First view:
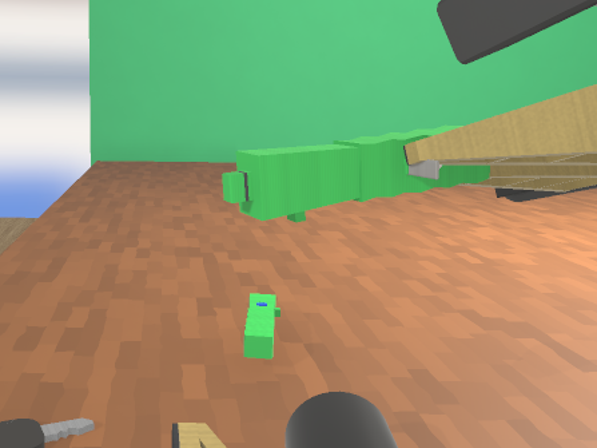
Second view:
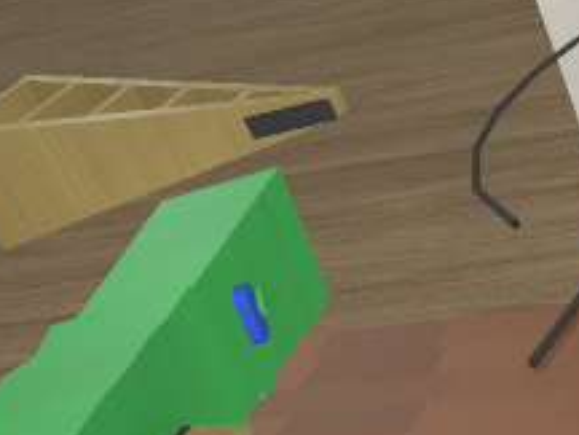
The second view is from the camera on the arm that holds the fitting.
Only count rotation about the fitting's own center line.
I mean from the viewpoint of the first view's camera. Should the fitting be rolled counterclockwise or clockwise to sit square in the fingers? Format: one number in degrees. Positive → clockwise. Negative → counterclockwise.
-18
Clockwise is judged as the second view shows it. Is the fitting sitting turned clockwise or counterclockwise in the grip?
counterclockwise
